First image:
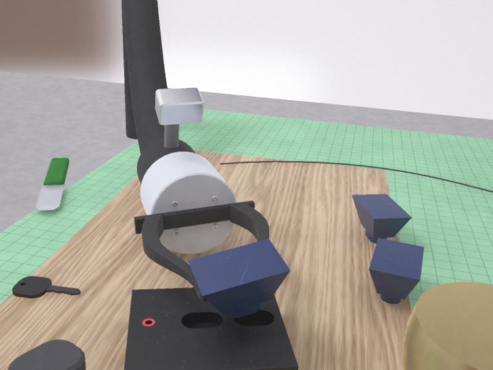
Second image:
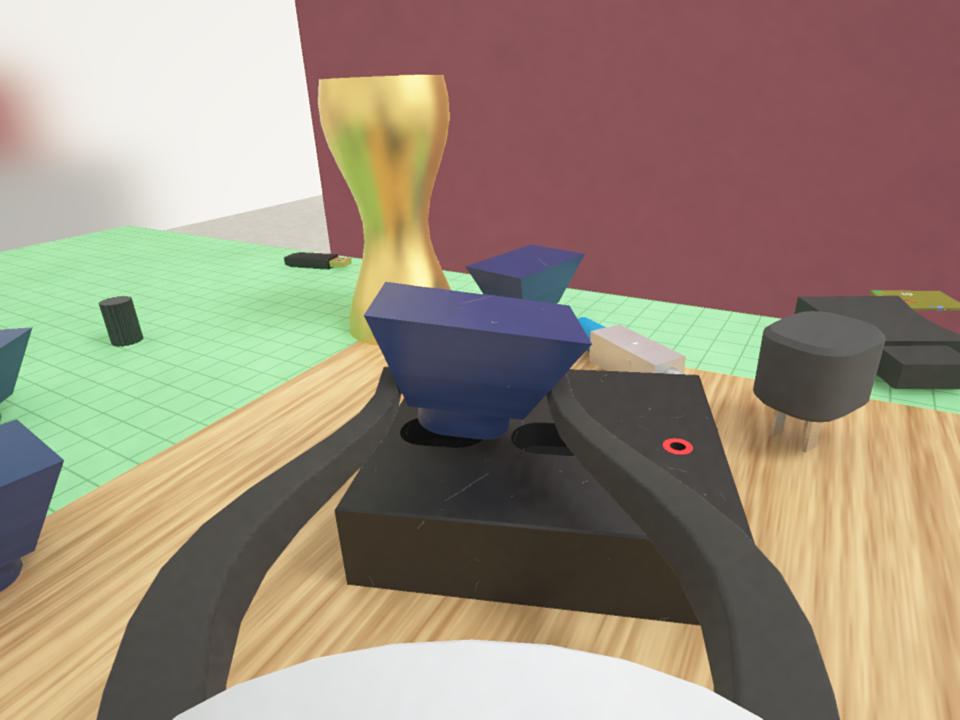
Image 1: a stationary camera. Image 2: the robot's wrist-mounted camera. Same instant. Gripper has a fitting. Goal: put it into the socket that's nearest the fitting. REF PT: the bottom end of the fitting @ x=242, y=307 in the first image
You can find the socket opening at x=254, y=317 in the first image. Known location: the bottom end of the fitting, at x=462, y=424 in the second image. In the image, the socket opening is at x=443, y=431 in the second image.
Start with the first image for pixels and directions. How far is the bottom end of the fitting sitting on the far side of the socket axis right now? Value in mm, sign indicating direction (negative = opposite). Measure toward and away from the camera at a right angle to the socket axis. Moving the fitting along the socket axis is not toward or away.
3.0
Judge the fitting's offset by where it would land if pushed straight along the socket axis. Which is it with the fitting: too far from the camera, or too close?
Too far from the camera, 3.0 mm.
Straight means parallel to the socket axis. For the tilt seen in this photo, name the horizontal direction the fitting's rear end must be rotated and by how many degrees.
Right, 7°
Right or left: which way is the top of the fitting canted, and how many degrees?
Left, 7 degrees
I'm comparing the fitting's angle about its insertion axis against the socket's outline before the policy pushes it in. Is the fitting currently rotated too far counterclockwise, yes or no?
Yes.
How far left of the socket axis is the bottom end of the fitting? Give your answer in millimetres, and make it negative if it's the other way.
7.9
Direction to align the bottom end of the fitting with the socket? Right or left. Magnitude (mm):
Right, 7.9 mm
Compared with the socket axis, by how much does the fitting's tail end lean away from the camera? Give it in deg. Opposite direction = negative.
-8
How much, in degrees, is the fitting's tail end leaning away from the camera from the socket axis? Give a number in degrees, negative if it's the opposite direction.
-8
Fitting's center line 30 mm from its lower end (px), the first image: x=238, y=271
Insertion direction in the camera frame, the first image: [-0.05, 0.93, 0.36]
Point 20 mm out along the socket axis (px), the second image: x=439, y=372
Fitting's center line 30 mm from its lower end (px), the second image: x=476, y=327
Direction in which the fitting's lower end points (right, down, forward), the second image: [-0.13, 0.93, 0.34]
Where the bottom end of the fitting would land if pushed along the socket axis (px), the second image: x=463, y=440
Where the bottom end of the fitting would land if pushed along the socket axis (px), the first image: x=242, y=314
